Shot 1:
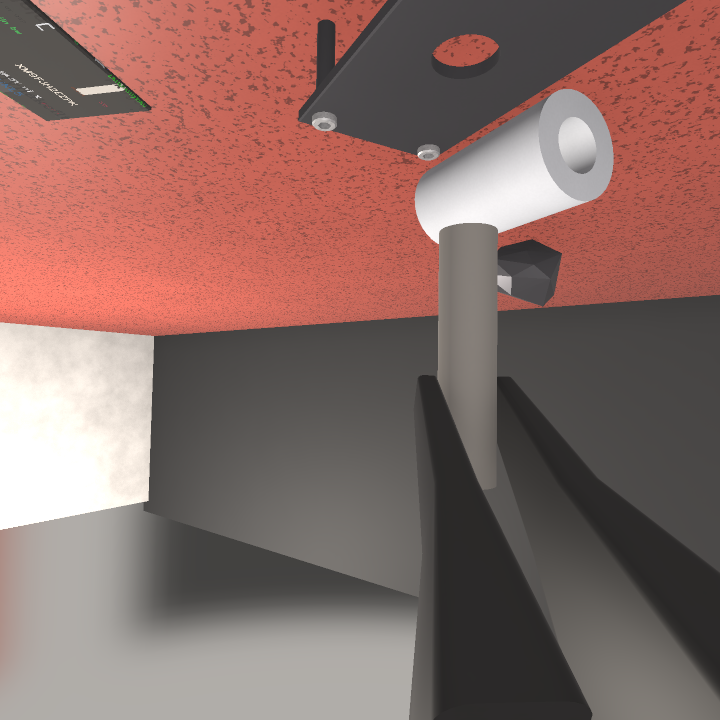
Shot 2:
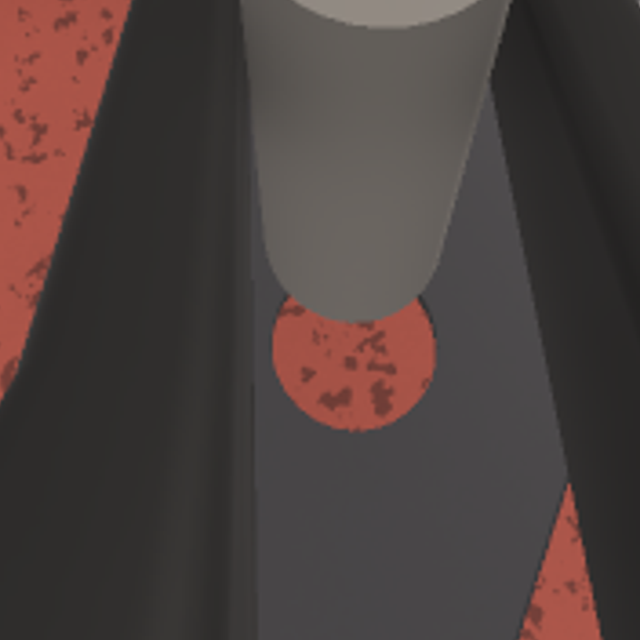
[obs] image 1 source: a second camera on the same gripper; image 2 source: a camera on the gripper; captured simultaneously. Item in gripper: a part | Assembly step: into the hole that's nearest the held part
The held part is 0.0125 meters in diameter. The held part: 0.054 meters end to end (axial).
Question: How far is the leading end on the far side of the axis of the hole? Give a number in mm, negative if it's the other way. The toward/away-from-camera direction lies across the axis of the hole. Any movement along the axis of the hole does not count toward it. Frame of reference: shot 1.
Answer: 0

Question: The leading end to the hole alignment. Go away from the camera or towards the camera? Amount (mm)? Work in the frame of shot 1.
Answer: 0 mm

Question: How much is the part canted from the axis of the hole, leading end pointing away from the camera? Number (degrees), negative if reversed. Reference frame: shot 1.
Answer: 0

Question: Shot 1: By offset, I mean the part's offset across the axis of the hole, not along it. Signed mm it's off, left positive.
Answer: -1 mm

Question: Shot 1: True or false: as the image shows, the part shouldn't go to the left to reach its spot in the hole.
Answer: False
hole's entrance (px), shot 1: x=465, y=58
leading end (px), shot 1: x=468, y=231
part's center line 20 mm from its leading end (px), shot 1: x=467, y=323
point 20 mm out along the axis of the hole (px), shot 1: x=464, y=147
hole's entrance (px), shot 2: x=354, y=342
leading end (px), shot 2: x=353, y=231
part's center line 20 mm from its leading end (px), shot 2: x=360, y=142
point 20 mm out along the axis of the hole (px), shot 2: x=359, y=291
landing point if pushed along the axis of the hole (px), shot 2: x=343, y=342
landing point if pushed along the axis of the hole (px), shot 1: x=469, y=58

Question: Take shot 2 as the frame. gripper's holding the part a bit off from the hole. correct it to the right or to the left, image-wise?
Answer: to the right
